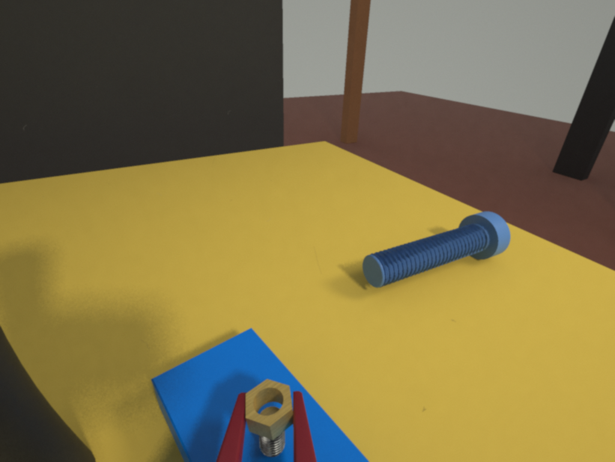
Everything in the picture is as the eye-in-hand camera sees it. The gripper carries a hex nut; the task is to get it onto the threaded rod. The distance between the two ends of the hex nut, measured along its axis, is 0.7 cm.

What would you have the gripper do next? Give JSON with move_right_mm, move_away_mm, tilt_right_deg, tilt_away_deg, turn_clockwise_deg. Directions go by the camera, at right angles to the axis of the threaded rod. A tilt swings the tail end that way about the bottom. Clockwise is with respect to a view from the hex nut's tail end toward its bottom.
{"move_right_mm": 0.0, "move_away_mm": -0.3, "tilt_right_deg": 6, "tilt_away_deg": -1, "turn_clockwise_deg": 0}
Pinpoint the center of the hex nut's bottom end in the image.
[271, 415]
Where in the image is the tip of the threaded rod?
[271, 418]
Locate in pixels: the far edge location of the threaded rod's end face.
[270, 405]
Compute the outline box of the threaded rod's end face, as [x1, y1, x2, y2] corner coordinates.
[258, 405, 284, 431]
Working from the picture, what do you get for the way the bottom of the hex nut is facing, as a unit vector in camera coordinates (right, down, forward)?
[0.07, 0.86, 0.50]
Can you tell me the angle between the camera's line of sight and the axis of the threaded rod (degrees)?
32
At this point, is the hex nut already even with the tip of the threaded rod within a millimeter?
yes
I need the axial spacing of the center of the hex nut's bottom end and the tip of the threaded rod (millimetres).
1
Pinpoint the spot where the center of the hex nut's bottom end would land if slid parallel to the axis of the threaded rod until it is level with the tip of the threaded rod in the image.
[271, 417]
